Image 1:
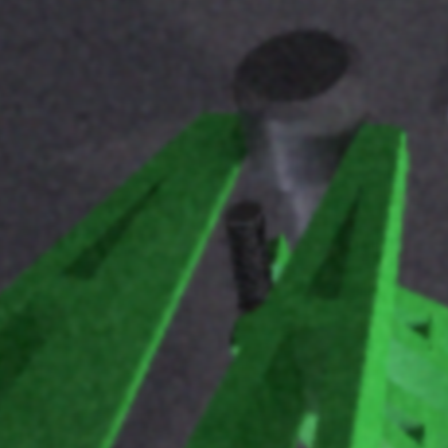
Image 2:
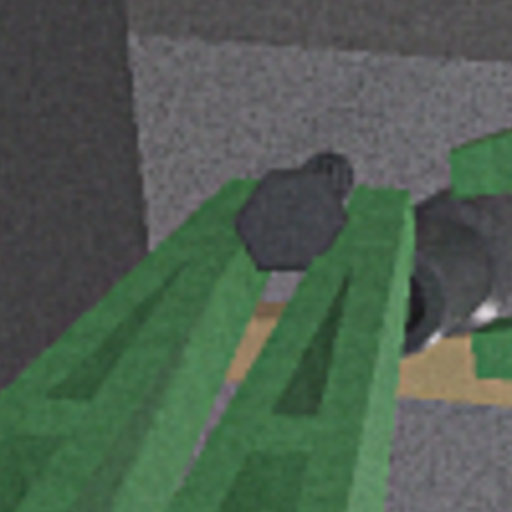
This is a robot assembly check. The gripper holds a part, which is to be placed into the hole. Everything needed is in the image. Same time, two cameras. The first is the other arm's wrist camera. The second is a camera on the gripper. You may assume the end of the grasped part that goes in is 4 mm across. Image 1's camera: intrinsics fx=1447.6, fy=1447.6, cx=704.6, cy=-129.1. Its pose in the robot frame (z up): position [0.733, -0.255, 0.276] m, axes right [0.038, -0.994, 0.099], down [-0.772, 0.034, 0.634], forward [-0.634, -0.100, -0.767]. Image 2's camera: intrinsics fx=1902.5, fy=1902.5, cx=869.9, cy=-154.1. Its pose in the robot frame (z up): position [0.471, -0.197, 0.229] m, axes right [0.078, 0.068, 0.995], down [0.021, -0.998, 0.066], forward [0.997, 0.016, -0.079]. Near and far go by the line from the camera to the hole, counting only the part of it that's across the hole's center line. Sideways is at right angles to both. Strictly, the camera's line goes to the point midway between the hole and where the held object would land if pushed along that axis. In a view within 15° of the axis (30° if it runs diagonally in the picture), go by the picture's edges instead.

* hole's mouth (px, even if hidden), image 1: [329, 235]
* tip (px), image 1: [243, 212]
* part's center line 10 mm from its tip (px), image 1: [255, 286]
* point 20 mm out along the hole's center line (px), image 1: [352, 352]
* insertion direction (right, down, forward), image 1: [0.03, -0.79, -0.61]
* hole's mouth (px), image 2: [395, 303]
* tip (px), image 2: [327, 176]
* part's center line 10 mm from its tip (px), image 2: [308, 200]
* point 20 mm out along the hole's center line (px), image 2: [303, 371]
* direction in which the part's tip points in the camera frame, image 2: [-0.14, 0.01, 0.99]
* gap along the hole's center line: 2.0 mm
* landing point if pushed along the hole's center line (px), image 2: [336, 172]
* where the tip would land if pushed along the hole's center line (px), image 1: [239, 199]
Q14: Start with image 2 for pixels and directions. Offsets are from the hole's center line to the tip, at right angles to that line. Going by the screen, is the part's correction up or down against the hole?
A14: The correction is down on the screen.
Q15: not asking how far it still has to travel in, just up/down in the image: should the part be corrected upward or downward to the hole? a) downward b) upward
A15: a
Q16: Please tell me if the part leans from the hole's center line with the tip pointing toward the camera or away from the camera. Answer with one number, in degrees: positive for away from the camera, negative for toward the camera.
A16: 9
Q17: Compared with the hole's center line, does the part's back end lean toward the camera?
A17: yes
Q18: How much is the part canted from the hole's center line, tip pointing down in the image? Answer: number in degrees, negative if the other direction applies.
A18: -6
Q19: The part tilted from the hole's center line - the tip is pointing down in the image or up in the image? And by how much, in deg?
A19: 6 deg up
